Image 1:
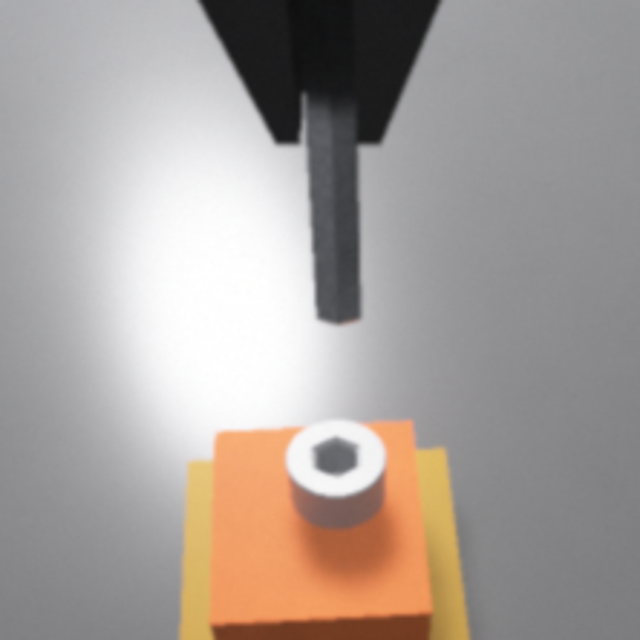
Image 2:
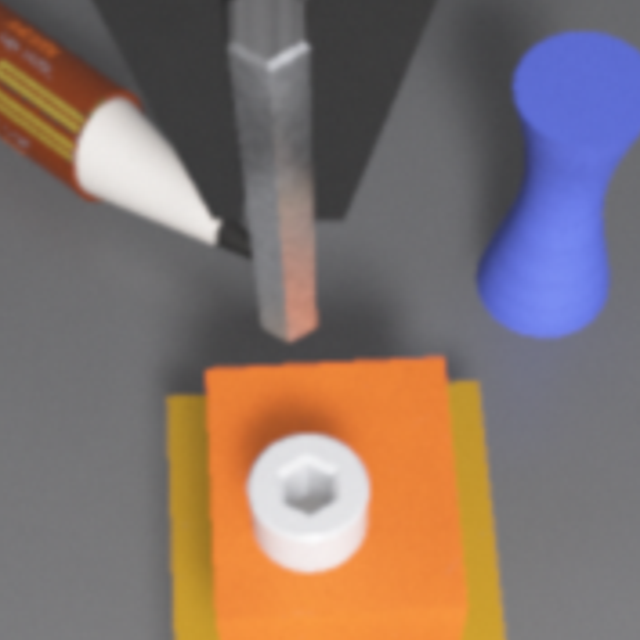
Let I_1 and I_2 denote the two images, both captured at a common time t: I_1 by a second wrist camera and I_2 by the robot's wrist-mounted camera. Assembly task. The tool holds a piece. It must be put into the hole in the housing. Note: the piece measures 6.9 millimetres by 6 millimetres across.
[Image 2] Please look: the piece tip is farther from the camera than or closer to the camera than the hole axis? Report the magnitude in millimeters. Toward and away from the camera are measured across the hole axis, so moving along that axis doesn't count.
farther, 2.4 mm
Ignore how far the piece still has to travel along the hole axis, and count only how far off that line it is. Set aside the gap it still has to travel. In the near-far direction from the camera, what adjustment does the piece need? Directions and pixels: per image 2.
Move it nearer the camera.
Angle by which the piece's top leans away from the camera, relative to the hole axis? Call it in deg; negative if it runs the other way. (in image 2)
-15.0
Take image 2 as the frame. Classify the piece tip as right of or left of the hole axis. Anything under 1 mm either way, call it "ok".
left
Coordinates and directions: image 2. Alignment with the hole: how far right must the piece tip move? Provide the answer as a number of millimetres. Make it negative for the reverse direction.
1.4
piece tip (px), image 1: (338, 315)
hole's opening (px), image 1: (336, 457)
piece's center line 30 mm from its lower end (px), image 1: (329, 51)
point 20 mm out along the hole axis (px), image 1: (330, 361)
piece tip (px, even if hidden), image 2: (288, 313)
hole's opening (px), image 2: (308, 485)
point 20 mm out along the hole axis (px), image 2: (304, 388)
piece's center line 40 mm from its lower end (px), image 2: (272, 72)
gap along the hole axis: 29.8 mm
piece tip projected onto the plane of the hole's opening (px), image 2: (296, 470)
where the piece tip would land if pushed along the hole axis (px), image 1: (345, 468)
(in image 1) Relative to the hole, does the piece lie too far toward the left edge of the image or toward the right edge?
It lies too far toward the right edge.
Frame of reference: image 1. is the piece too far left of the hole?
no
